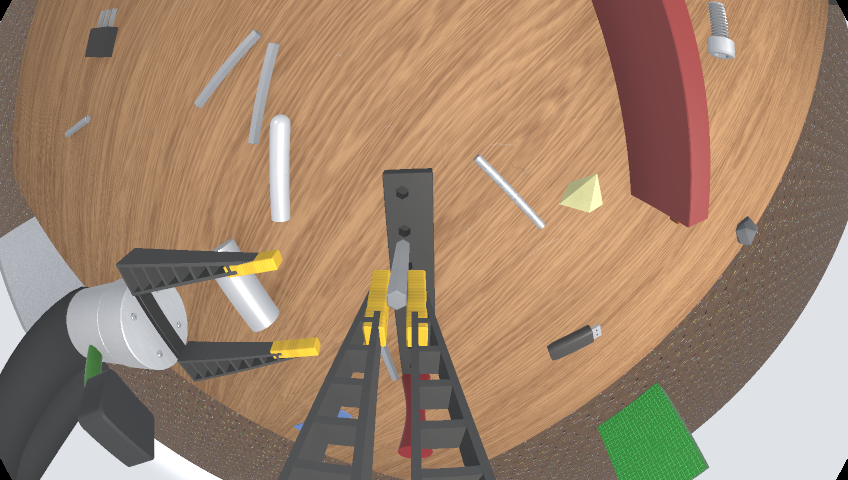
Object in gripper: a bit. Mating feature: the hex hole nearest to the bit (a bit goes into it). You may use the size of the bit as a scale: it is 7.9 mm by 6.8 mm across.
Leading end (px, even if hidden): (403, 246)
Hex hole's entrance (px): (404, 231)
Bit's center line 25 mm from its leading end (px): (401, 262)
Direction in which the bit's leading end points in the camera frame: [-0.03, -0.28, 0.96]
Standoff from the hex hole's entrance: 16 mm
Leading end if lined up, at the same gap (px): (402, 242)
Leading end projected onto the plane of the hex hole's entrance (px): (404, 234)
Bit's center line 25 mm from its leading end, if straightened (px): (400, 269)
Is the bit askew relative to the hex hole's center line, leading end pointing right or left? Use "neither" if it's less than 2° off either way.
neither
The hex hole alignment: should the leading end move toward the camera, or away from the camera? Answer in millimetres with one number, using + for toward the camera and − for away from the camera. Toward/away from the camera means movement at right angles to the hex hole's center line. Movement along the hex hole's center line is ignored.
+2
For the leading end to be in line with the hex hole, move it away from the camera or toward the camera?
Toward
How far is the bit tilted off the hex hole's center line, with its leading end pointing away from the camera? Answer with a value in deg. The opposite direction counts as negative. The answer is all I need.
+9
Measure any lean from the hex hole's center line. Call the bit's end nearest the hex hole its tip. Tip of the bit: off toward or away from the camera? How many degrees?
Away, 9°
